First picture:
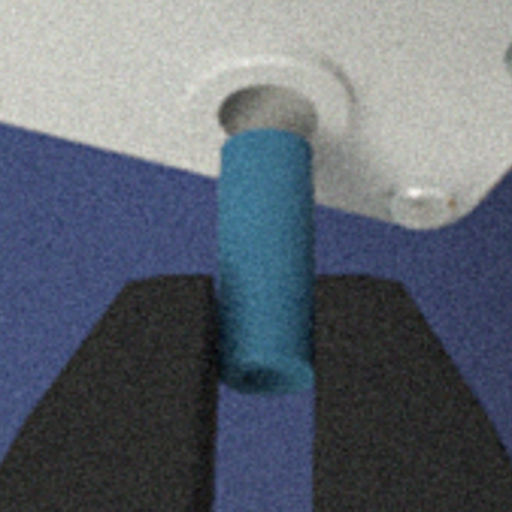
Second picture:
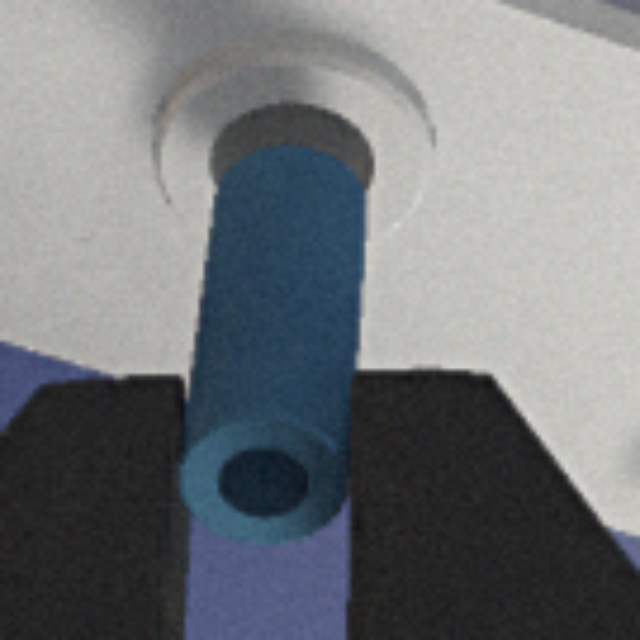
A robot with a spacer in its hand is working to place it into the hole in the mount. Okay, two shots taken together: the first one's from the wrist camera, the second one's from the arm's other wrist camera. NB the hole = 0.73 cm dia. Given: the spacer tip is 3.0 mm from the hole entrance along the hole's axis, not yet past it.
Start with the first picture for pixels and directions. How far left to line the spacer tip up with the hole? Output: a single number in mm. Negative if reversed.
0.0
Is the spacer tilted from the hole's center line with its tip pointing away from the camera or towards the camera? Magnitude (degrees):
5.5 degrees towards
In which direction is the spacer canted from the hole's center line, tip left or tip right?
left
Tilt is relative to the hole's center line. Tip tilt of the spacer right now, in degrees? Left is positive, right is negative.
+1.6°
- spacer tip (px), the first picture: [266, 153]
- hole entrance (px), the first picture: [267, 117]
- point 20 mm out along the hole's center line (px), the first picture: [262, 360]
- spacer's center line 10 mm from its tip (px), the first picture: [267, 279]
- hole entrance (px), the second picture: [292, 165]
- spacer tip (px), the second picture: [290, 208]
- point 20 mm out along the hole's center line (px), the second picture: [273, 511]
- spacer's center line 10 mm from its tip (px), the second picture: [275, 358]
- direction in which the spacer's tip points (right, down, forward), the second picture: [-0.01, -0.48, 0.88]
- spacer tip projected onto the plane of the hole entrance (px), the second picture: [293, 161]
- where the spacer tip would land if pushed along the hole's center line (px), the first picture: [267, 119]
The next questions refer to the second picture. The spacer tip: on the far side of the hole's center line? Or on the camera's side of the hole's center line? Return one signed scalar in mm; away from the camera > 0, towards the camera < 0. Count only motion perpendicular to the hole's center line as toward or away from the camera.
-0.3
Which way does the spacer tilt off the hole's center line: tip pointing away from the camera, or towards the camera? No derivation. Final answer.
away
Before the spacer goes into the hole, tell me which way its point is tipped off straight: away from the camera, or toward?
Away
